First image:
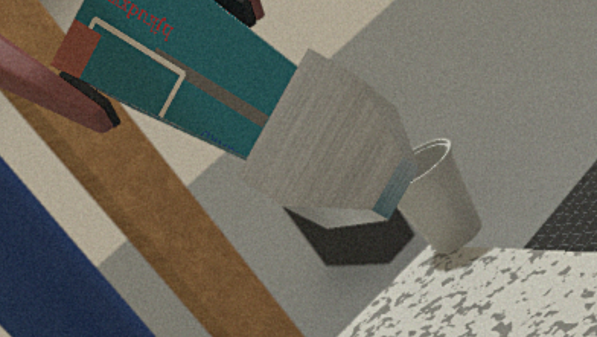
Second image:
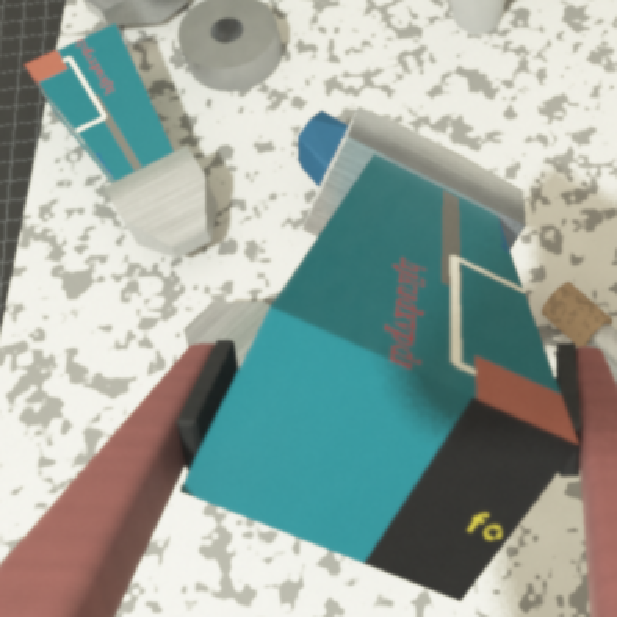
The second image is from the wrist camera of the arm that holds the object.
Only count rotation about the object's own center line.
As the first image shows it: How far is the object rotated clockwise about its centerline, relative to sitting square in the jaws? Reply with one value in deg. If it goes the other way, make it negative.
-29.1
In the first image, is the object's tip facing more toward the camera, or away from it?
toward
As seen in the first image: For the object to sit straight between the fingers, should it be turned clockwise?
yes
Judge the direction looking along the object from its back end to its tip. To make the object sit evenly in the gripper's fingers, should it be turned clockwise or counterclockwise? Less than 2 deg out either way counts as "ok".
counterclockwise
